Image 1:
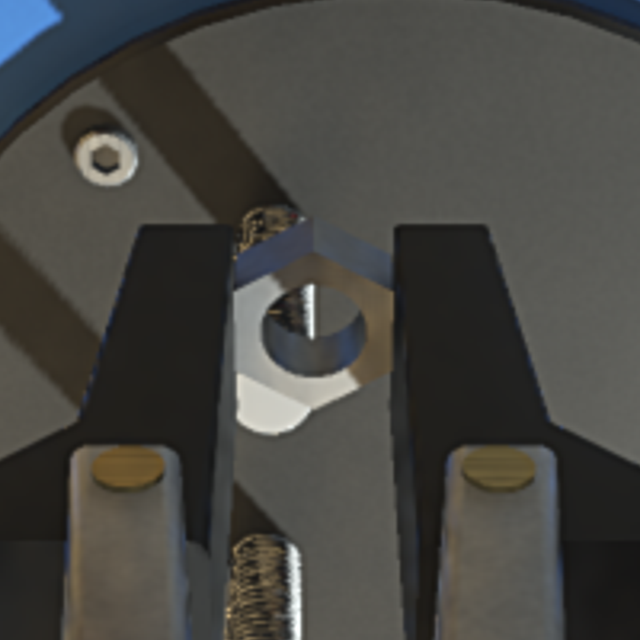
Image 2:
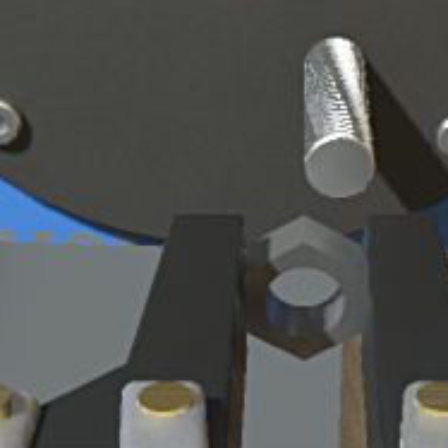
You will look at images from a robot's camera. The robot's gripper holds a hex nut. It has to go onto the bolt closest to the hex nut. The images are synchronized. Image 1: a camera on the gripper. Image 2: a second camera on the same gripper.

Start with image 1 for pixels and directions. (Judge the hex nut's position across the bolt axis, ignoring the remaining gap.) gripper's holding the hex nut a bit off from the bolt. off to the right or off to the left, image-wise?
to the right
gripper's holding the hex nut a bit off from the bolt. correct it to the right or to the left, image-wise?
to the left
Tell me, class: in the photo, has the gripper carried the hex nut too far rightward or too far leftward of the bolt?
It has carried it too far rightward.
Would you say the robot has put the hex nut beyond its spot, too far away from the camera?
No
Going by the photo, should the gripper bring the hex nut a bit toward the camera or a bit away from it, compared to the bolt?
A bit away from the camera, 12 mm.
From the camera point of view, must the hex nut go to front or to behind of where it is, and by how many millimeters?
To behind, 12 mm
